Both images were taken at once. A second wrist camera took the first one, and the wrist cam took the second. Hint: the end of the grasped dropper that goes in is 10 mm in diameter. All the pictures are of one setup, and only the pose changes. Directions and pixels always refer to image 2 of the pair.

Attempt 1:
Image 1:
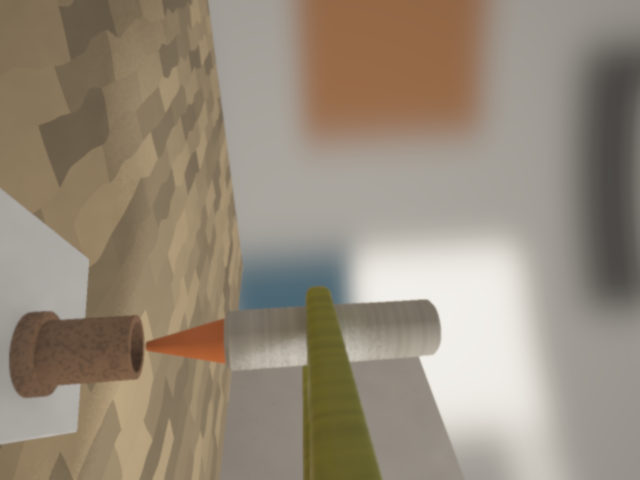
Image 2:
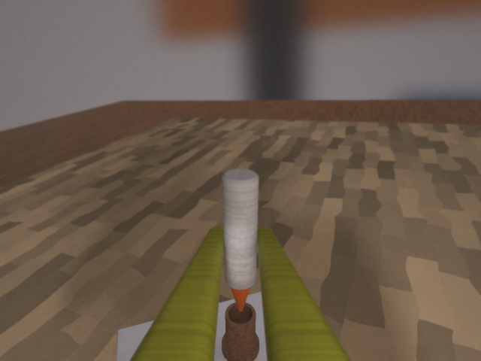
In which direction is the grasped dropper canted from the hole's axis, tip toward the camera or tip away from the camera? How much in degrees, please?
0 degrees

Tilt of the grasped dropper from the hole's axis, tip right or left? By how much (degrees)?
0 degrees

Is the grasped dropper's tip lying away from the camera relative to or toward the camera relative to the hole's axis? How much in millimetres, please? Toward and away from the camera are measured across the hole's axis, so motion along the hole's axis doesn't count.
0.0 mm
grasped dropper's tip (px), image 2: [240, 310]
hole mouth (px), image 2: [240, 313]

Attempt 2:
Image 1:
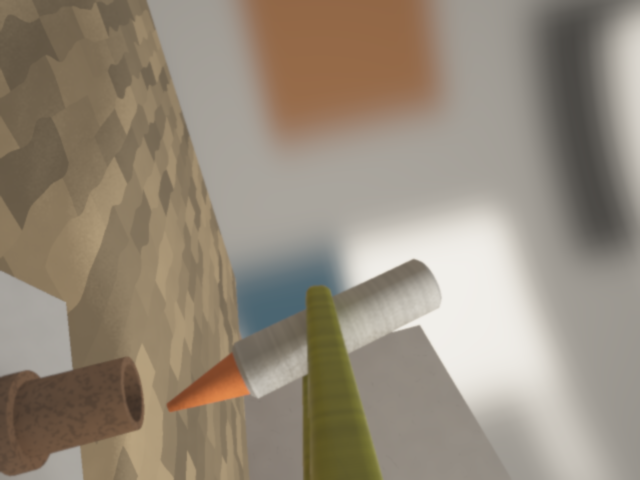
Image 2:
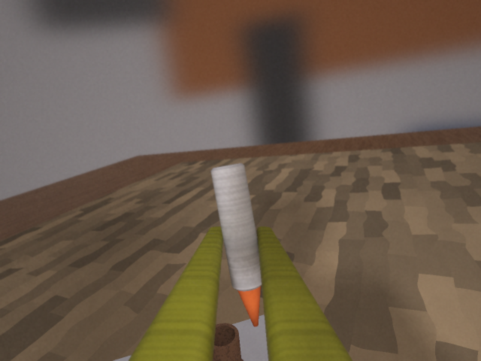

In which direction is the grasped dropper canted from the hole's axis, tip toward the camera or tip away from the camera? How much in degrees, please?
10 degrees toward

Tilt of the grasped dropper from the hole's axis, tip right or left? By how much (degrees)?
4 degrees right
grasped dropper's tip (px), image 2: [255, 325]
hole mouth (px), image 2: [221, 335]

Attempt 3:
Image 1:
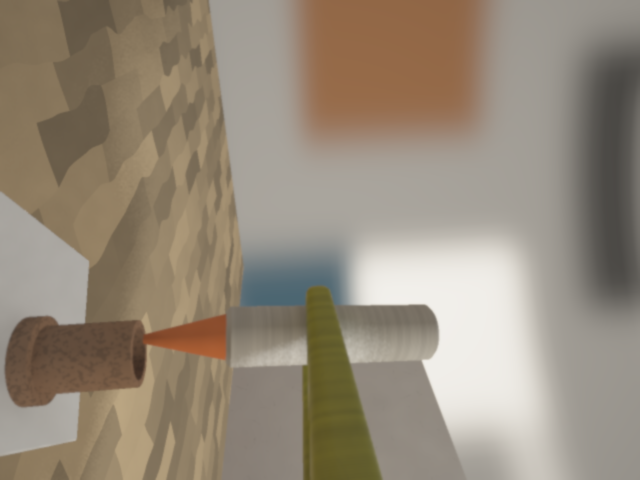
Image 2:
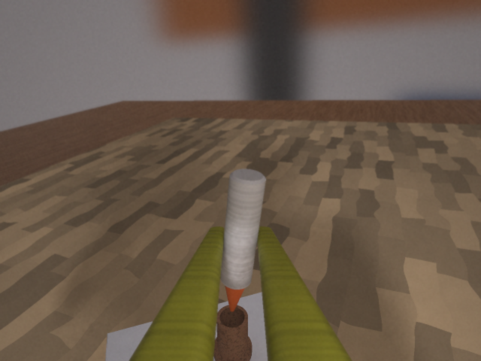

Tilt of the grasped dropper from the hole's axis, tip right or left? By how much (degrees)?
6 degrees left

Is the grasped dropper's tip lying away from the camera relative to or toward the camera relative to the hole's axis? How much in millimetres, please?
3.1 mm away
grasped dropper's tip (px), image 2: [232, 310]
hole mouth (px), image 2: [232, 316]

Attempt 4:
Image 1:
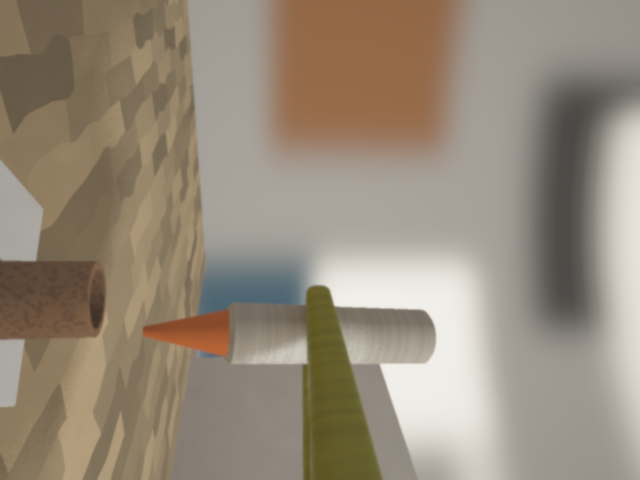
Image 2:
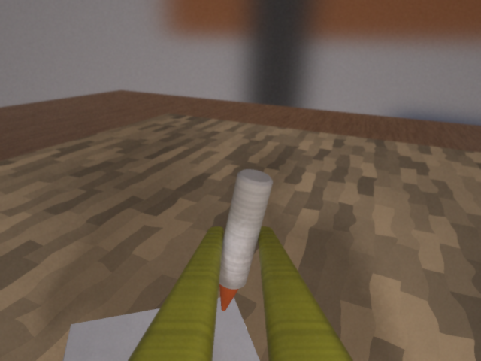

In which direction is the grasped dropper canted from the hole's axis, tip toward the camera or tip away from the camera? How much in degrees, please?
0 degrees

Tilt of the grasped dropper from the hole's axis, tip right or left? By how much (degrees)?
6 degrees left
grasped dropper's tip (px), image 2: [223, 309]
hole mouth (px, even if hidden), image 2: [193, 317]

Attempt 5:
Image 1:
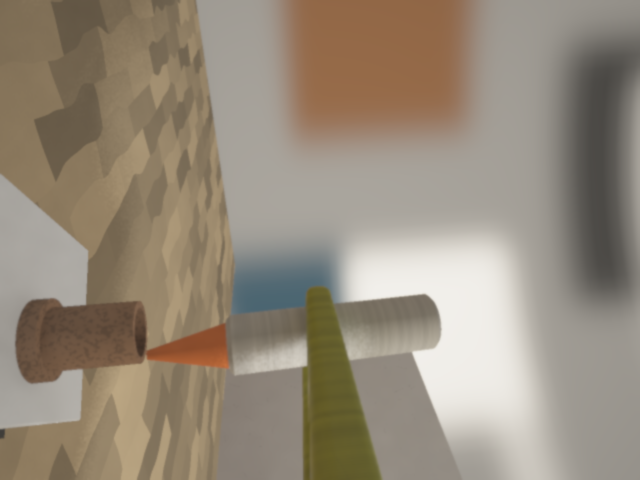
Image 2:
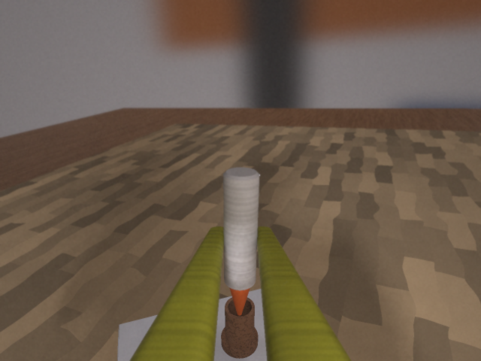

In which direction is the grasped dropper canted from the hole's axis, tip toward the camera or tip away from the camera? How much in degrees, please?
2 degrees toward

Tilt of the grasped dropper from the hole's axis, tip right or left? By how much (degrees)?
0 degrees

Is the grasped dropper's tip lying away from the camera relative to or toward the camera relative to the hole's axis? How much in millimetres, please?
5.8 mm toward
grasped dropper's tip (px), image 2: [239, 313]
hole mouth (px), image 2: [239, 306]

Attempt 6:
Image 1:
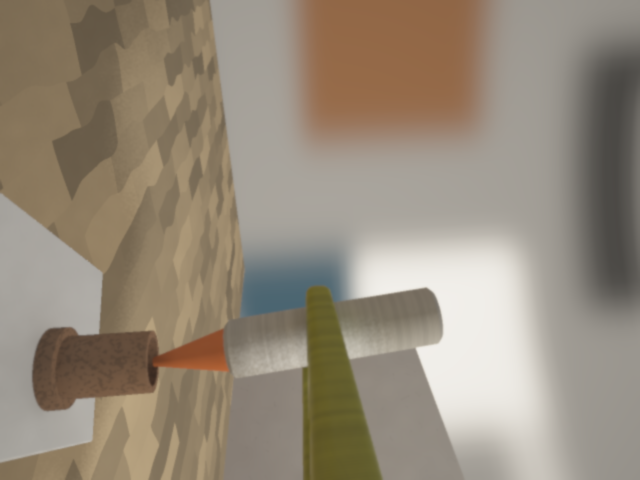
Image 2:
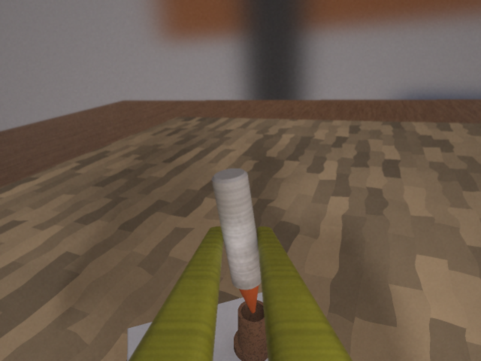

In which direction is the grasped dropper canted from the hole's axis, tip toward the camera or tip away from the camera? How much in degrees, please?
1 degree toward

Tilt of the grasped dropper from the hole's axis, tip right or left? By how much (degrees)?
9 degrees right

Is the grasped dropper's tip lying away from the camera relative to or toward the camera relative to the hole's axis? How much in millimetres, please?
0.2 mm toward
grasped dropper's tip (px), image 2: [253, 311]
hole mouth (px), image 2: [253, 311]
